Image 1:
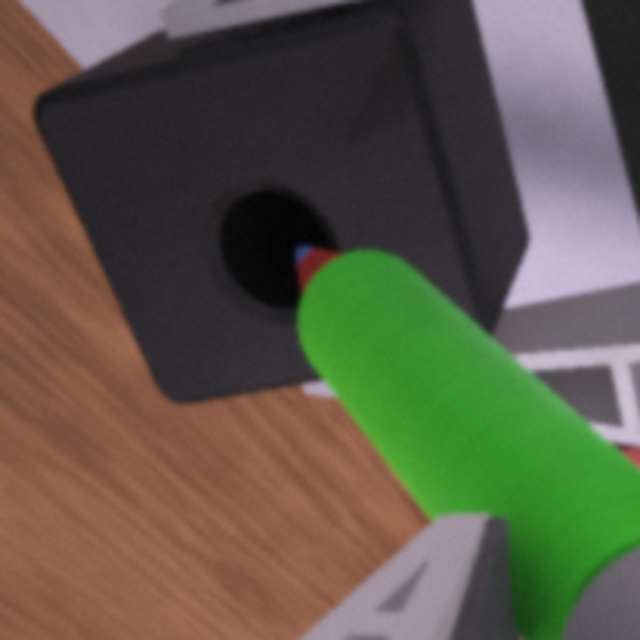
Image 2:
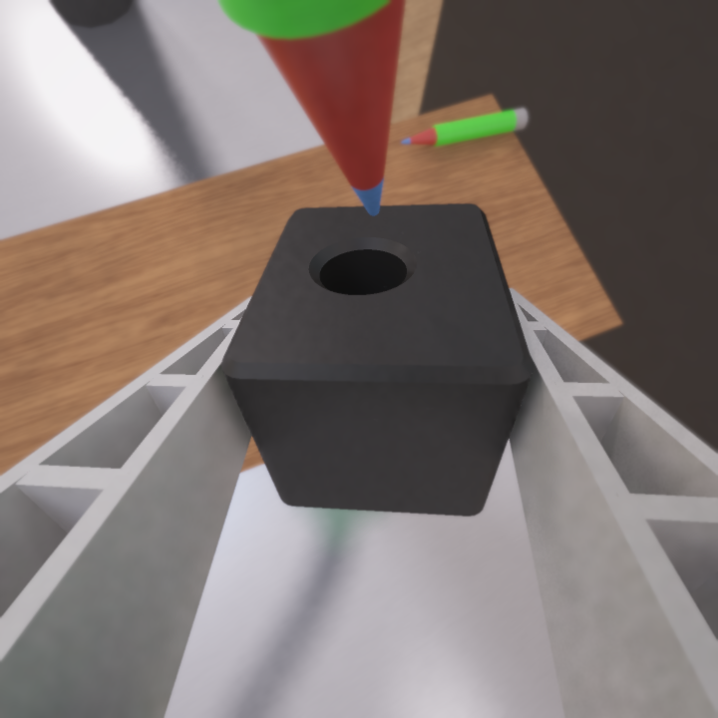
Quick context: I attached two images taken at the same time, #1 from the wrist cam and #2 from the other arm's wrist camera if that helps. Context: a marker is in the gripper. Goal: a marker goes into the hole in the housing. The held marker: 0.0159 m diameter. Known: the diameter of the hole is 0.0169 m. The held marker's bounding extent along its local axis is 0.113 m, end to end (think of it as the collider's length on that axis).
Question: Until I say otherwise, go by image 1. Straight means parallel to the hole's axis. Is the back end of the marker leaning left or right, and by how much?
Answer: Right, 30°
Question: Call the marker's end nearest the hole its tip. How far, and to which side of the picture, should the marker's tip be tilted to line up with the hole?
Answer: 30° to the right
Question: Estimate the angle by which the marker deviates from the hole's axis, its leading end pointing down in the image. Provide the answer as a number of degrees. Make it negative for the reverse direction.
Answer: +2
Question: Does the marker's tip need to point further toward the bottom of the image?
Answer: No
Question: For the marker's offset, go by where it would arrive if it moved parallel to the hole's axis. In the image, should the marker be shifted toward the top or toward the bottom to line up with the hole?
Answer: Toward the bottom
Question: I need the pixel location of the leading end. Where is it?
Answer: (303, 253)
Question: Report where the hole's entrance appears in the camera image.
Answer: (272, 256)
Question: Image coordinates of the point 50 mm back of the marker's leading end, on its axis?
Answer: (425, 384)
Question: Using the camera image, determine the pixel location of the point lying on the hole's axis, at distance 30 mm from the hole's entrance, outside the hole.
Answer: (202, 336)
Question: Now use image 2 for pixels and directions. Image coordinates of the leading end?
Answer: (373, 211)
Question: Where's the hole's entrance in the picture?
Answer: (362, 263)
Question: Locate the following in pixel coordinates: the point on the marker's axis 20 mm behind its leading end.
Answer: (345, 79)
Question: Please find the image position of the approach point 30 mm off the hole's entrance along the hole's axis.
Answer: (349, 68)
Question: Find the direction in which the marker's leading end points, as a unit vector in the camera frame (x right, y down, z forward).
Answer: [0.17, 0.26, 0.95]
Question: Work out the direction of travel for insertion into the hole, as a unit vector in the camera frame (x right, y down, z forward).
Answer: [0.07, 0.71, 0.70]
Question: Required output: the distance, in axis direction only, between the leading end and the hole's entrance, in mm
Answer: 15 mm
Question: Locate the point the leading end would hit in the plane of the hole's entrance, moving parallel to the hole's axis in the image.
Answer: (377, 295)
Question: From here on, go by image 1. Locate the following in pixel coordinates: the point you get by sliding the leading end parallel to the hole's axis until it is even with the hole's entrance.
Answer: (331, 218)
